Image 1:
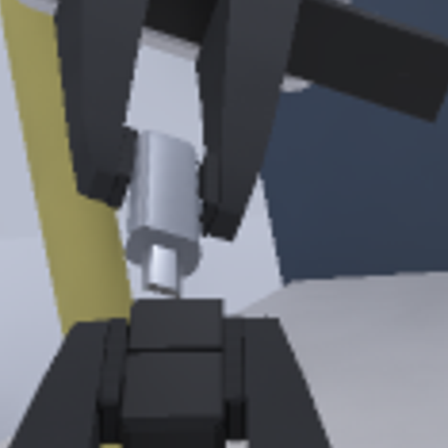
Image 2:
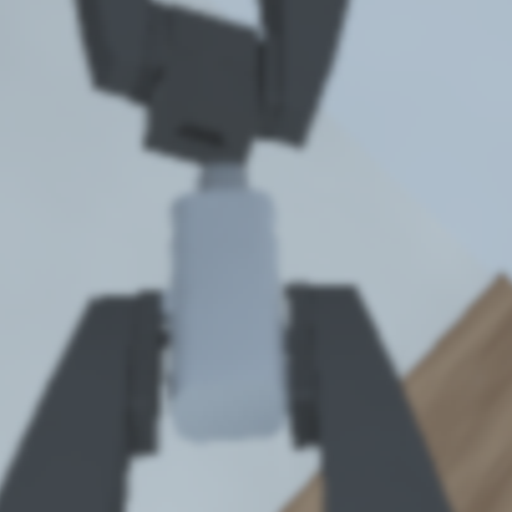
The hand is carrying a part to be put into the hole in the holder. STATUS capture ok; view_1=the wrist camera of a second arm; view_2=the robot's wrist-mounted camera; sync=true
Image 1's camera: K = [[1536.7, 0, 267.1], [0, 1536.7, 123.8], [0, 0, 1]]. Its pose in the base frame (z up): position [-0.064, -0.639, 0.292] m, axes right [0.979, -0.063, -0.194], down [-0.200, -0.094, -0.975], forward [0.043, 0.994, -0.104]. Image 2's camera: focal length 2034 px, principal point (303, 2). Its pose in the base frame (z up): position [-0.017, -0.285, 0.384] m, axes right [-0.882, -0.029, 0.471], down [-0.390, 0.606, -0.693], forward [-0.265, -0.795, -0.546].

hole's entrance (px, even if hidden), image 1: (178, 324)
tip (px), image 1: (162, 290)
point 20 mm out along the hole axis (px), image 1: (181, 252)
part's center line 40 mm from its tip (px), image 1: (164, 166)
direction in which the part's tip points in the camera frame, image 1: [0.06, 0.38, -0.92]
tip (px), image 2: (221, 169)
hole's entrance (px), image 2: (201, 134)
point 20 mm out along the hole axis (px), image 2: (197, 219)
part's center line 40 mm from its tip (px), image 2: (228, 374)
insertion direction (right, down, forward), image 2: [-0.03, -0.36, 0.93]
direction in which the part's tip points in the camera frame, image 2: [-0.05, -0.36, 0.93]
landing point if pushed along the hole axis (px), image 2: (222, 136)
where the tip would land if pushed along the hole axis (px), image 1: (160, 321)

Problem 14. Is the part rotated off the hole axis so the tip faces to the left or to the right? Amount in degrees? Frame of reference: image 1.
right, 2°

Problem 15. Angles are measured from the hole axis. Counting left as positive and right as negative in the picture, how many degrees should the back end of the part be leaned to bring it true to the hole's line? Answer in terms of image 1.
-2°

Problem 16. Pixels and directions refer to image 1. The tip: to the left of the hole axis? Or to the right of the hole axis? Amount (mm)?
left, 2.2 mm

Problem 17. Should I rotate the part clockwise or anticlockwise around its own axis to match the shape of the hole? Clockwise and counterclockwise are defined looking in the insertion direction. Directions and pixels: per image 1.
clockwise

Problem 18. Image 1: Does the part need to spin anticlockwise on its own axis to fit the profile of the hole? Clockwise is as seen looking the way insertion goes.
no

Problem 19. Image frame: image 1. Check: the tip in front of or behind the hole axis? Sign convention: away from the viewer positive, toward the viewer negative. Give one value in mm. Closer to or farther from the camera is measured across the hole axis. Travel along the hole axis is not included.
-0.3
